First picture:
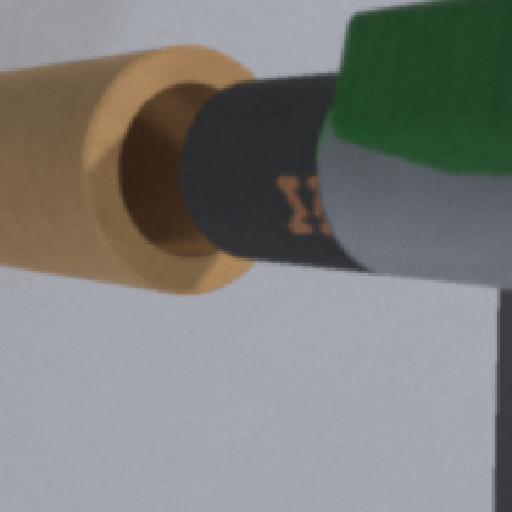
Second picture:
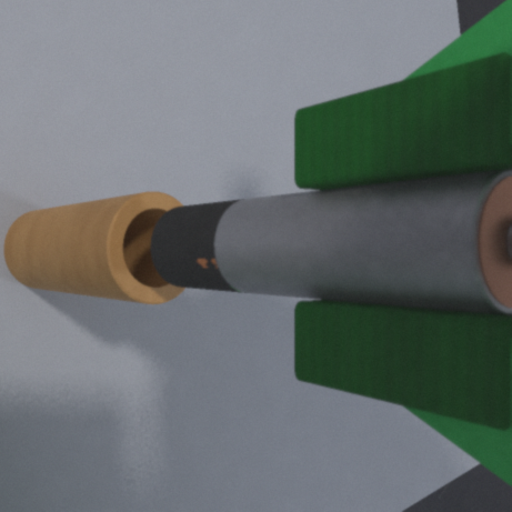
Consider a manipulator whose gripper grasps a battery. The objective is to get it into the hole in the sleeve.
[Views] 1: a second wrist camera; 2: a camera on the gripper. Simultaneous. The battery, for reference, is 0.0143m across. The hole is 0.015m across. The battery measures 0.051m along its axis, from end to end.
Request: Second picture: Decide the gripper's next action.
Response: It's lined up and straight, so push it straight in.
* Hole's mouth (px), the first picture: (193, 170)
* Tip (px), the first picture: (252, 170)
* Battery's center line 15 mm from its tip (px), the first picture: (390, 171)
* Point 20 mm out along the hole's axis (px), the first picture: (360, 171)
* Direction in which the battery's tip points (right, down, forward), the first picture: [-0.43, 0.00, 0.90]
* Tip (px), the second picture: (182, 246)
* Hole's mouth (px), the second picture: (156, 247)
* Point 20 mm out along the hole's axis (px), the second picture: (233, 246)
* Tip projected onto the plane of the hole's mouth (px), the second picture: (156, 247)
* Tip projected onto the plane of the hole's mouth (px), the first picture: (194, 169)
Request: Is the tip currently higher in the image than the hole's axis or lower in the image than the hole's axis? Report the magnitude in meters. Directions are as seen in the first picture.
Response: 0.000 m
